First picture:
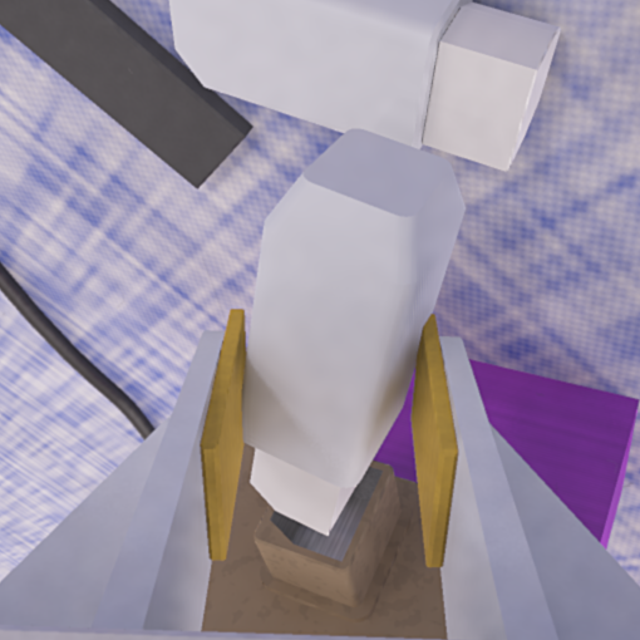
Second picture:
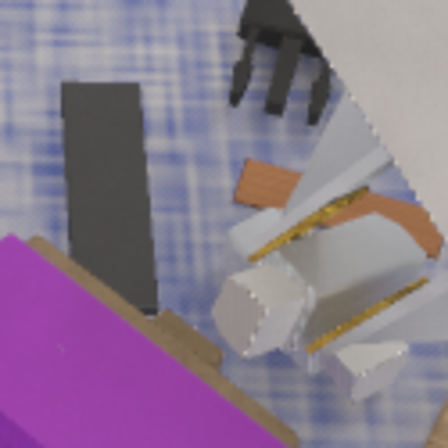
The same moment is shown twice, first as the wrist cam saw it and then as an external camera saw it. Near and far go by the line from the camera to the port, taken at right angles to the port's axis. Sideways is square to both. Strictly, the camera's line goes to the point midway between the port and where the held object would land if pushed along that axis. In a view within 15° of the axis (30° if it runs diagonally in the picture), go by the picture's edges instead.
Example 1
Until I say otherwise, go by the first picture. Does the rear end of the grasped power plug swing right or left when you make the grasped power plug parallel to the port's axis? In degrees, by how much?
20° left
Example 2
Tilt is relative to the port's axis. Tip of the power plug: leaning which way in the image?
Left
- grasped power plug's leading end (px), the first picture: [308, 476]
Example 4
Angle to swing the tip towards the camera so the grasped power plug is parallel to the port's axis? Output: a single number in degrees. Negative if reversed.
-3
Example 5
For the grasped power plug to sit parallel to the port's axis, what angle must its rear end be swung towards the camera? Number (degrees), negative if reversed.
3
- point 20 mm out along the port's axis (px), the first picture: [301, 436]
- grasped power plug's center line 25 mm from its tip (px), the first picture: [336, 358]
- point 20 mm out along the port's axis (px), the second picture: [244, 304]
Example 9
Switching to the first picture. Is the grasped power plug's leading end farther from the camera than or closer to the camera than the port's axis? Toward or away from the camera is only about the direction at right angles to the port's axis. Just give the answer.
closer
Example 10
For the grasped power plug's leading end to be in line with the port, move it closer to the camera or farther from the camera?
farther
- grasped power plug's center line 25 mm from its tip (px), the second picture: [313, 288]
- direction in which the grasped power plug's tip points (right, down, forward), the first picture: [-0.15, 0.74, 0.65]
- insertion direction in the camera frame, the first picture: [0.18, 0.64, 0.75]
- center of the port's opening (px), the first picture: [323, 501]
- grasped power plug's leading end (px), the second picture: [236, 315]
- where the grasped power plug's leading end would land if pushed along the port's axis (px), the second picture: [197, 349]
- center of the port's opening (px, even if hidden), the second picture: [190, 353]
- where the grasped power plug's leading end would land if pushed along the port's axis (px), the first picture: [324, 520]
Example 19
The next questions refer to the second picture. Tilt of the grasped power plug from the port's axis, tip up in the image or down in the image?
up
